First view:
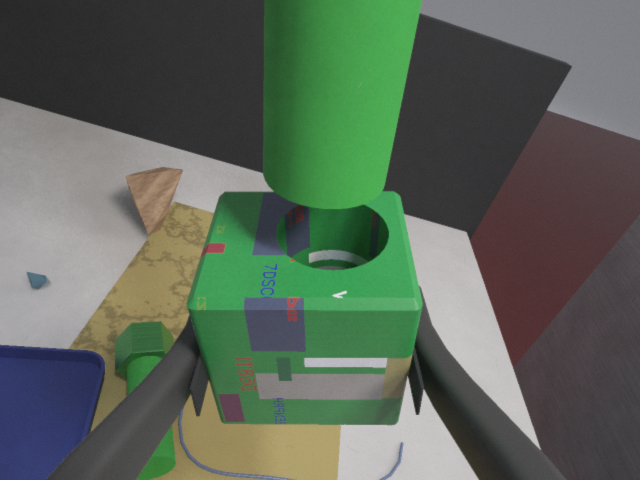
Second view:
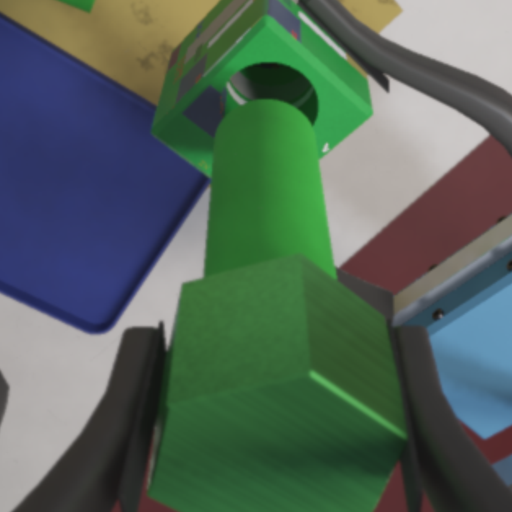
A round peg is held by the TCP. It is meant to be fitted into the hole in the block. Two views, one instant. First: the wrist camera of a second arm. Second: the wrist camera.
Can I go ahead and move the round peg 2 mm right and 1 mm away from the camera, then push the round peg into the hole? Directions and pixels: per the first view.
Not yet. Tilt the round peg's tail end 5° left, pivoting on its leading end. Then make that move, and slide it straight in.
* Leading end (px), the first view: (324, 173)
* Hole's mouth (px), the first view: (332, 230)
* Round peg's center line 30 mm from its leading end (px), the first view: (338, 38)
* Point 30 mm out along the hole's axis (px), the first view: (333, 123)
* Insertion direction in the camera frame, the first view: [0.01, 0.76, 0.65]
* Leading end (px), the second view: (265, 146)
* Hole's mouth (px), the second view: (269, 106)
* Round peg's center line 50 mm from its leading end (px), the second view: (268, 253)
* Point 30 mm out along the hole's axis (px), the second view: (267, 165)
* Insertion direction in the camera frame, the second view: [0.00, -0.65, 0.76]
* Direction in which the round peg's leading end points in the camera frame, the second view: [-0.04, -0.58, 0.82]
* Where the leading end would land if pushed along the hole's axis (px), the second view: (266, 112)
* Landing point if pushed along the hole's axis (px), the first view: (324, 232)
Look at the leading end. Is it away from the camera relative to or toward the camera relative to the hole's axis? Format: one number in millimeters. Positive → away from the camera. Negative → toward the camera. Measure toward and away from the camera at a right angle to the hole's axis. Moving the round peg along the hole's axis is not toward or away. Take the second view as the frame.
+2
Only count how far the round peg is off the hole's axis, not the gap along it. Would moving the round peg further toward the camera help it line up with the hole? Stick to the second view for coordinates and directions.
Yes
